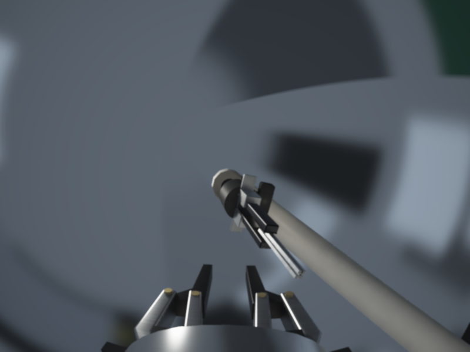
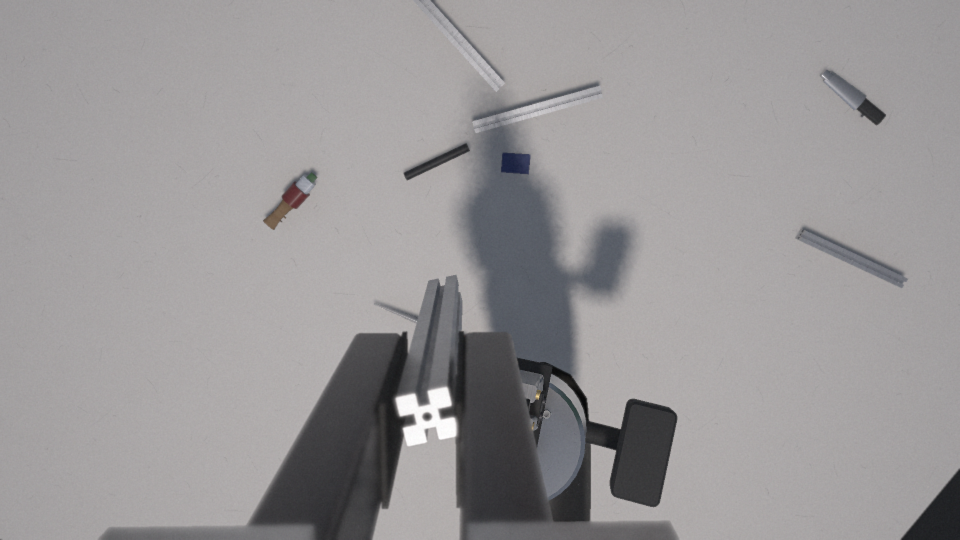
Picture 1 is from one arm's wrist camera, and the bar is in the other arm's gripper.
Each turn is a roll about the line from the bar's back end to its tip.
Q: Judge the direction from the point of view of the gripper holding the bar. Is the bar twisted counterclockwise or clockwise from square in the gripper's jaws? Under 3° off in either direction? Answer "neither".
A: counterclockwise
